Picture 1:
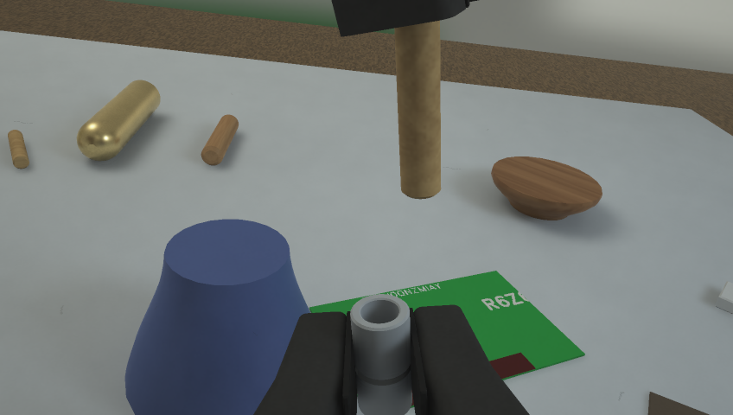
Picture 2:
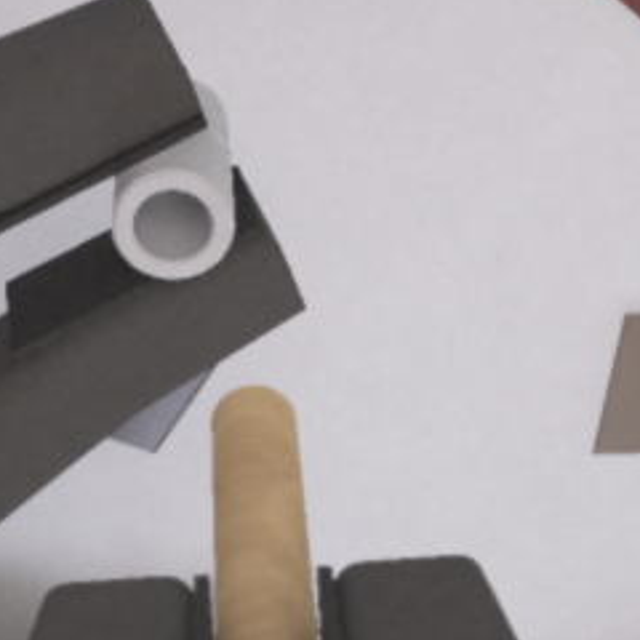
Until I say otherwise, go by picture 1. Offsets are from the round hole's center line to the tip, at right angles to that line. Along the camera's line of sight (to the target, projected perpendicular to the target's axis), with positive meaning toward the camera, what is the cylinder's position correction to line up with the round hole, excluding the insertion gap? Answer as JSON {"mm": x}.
{"mm": 3.6}
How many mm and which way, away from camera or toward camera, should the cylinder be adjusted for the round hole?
3.6 mm toward the camera.
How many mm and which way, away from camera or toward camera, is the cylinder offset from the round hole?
3.6 mm away from the camera.
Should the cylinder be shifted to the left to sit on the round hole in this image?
Yes
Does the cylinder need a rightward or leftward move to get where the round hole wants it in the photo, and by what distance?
Leftward, 8.2 mm
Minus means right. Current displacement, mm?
-8.2 mm
